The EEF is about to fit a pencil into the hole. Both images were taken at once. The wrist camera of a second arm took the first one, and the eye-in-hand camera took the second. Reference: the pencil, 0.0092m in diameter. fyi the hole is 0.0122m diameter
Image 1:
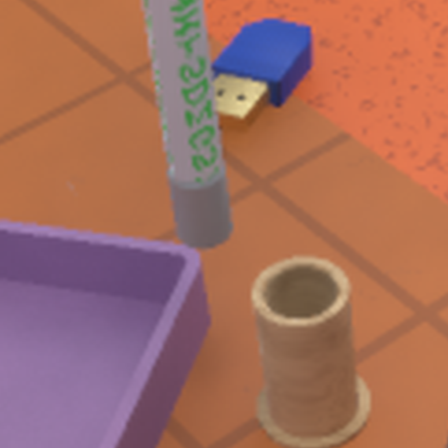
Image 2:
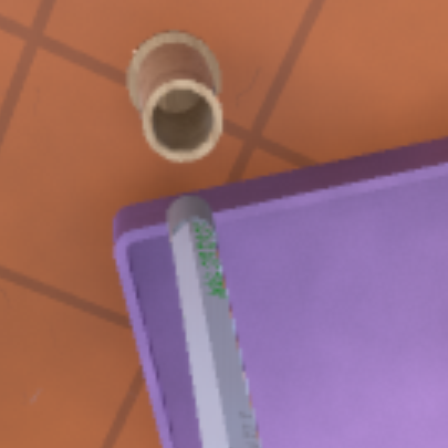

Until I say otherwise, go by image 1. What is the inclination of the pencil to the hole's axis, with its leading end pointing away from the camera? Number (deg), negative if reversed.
0

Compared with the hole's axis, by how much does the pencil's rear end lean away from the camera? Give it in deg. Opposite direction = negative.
0

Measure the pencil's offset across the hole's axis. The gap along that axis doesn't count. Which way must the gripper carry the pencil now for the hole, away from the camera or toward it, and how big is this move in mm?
Toward the camera, 8.5 mm.
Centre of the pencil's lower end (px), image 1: [205, 234]
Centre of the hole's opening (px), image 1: [300, 290]
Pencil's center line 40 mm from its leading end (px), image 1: [176, 32]
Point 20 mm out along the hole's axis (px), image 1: [290, 197]
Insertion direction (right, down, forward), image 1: [0.08, 0.74, 0.66]
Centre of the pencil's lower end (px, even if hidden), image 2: [189, 216]
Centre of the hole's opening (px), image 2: [182, 121]
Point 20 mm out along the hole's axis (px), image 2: [189, 154]
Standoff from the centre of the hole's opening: 7.3 mm
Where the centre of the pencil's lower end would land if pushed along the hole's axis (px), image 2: [187, 203]
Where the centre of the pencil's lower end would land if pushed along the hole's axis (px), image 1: [210, 266]
